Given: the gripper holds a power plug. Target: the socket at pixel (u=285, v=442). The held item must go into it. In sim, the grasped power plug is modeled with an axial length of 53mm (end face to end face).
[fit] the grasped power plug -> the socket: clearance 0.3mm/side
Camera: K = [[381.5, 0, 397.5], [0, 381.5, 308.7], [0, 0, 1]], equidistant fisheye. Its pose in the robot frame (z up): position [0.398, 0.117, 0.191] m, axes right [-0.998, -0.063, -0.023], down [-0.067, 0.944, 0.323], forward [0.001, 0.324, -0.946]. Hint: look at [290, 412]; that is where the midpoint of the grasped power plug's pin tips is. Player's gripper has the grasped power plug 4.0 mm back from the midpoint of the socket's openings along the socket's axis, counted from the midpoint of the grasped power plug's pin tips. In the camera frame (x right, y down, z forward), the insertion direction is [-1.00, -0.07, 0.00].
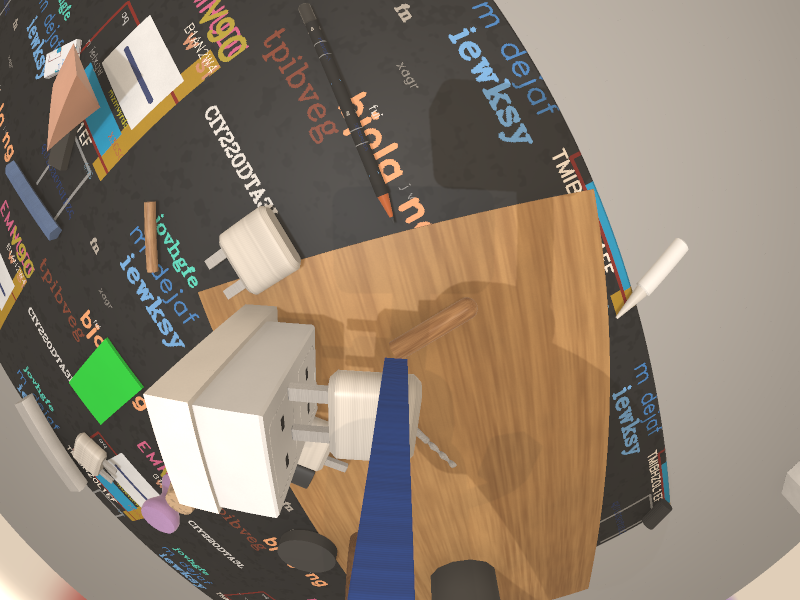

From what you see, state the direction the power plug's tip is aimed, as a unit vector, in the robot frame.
[1.00, -0.01, 0.06]
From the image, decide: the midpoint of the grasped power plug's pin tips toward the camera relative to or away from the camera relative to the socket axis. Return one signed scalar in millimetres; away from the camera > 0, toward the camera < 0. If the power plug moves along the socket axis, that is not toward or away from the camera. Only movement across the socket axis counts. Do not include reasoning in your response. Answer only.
-11
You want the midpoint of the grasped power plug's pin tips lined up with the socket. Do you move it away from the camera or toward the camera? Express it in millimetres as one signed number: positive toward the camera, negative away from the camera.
-11
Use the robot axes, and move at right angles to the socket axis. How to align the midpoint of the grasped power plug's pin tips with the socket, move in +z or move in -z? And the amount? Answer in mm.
0 mm
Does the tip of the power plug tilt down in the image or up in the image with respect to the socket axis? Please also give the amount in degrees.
Down, 1°
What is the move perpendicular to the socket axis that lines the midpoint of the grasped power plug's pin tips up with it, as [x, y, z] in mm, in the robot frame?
[0.0, 17.5, -0.3]
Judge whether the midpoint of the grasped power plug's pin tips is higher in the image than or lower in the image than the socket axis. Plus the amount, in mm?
Higher, 14 mm
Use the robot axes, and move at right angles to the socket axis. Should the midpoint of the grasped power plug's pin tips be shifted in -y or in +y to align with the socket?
+y
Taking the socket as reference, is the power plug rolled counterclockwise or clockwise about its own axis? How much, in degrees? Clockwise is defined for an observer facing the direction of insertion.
Counterclockwise, 4°
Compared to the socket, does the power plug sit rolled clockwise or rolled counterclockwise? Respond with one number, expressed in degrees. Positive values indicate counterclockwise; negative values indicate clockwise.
4
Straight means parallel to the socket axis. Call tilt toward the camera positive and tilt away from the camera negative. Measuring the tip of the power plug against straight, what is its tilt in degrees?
+3°
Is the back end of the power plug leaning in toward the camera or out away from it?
away
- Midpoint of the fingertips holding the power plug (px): [392, 411]
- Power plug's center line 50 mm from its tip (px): [408, 420]
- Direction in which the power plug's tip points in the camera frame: [-1.00, -0.06, -0.06]
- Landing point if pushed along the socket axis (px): [281, 411]
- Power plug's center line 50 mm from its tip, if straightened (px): [409, 422]
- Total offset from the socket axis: 17 mm
